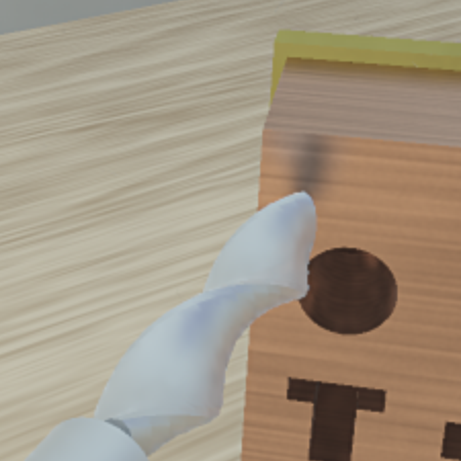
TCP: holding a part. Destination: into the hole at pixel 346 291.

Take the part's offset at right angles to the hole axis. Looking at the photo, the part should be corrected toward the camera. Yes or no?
No
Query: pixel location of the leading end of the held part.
(296, 231)
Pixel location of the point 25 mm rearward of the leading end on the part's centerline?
(225, 317)
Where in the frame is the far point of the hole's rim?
(338, 333)
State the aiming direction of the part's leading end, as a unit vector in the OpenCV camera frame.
[0.44, -0.37, 0.82]
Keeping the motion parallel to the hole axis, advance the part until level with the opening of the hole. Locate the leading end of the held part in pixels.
(303, 200)
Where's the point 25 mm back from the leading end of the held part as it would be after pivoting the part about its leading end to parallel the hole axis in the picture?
(274, 328)
